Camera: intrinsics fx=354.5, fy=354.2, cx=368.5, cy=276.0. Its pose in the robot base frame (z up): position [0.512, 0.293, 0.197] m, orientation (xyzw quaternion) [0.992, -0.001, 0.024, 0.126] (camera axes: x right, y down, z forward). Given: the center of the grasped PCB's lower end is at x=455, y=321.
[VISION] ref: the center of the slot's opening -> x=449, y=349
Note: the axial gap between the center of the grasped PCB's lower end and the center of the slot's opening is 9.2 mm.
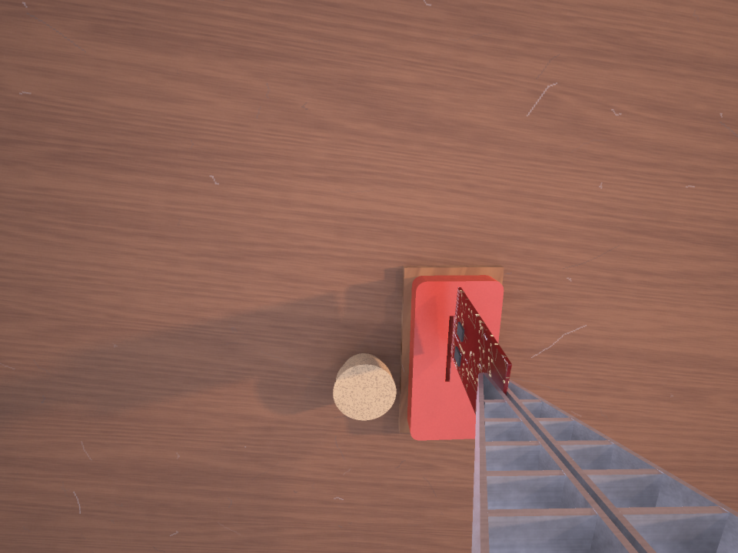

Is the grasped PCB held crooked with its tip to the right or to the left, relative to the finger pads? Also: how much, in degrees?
0°
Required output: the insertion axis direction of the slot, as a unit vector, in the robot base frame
[0.00, 0.00, -1.00]
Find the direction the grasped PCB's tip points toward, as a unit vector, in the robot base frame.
[0.03, 0.12, -0.99]
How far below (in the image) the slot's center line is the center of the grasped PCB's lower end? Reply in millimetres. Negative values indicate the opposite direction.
-20.5
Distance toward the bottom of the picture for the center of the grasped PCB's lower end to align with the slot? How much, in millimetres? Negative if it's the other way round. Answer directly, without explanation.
+20.5
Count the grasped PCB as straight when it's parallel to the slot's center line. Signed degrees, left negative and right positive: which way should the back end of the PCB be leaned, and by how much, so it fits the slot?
+2°
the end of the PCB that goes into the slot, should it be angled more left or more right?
left
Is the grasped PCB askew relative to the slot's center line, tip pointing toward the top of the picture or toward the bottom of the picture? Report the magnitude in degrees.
up, 7°
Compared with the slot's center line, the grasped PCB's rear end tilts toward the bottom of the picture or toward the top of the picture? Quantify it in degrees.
down, 7°
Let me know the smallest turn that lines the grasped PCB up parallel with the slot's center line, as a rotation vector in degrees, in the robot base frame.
[-7, 2, 0]
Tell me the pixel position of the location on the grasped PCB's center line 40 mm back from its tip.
x=479, y=368
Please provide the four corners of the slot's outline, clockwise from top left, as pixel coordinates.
x=449, y=316, x=454, y=316, x=449, y=381, x=445, y=382
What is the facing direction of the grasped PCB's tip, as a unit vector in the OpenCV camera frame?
[-0.02, -0.37, 0.93]
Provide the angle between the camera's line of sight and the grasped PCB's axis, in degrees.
32°
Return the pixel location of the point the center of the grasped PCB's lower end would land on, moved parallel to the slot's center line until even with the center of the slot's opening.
x=450, y=315
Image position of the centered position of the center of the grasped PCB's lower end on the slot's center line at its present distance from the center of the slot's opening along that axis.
x=454, y=357
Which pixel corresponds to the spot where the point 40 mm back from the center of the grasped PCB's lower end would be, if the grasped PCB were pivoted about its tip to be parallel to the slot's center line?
x=483, y=358
